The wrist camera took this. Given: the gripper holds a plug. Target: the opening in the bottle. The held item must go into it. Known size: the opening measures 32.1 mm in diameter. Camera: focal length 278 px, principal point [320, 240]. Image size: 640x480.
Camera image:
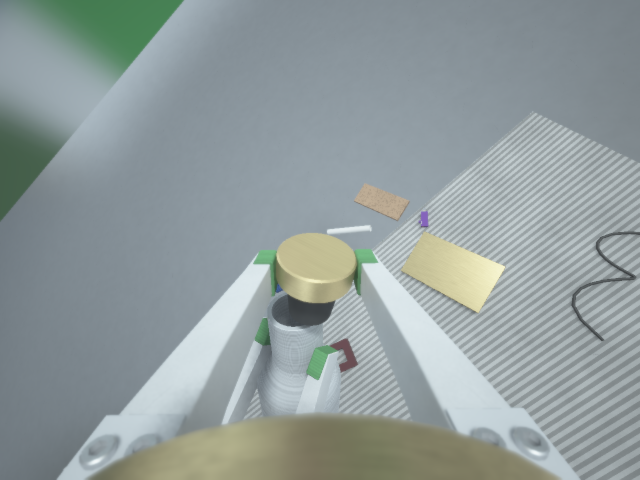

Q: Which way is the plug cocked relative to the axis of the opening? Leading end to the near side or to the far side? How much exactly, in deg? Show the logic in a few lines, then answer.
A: If it were straight, the plug would be seen about 46° from end-on
It's seen about 42° from end-on
Its back end leans 46 - 42 = 4° to the near side, so its leading end points to the far side
Answer: 4 degrees to the far side
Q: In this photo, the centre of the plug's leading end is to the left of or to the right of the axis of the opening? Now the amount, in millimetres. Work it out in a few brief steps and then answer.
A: Leading end at [310, 308], opening at [295, 308]
Gap along the axis ≈ 9.3 mm
Pushed straight in, it lands at [310, 318]
Its miss has a component of 14.7 px right
Scale that way ≈ 1.5 px/mm
Offset = 14.7 / 1.5 = 9.8 mm
Answer: 9.8 mm right
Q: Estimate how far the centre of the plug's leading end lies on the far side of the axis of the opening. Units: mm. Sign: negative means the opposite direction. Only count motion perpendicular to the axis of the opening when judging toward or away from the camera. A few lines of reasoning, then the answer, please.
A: Leading end at [310, 308], opening at [295, 308]
Gap along the axis ≈ 9.3 mm
Pushed straight in, it lands at [310, 318]
Its miss has a component of 11.1 px to the near side
Scale that way ≈ 1.09 px/mm
Offset = 11.1 / 1.09 = 10.2 mm
Answer: -10.2
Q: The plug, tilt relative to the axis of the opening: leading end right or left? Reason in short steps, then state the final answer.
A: Leading end at [310, 308]
30 mm back along its center line: [314, 272]
If it were straight, that would be at [309, 270]
The difference has a component of 5.5 px right
At about 1.72 px/mm, that's 5.5 / 1.72 = 3.2 mm
Its back end leans asin(3.2 / 30) = 6° that way, so its leading end points left
Answer: left
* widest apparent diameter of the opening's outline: 47 px
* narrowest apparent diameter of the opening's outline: 33 px
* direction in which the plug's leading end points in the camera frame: [-0.11, 0.82, 0.56]
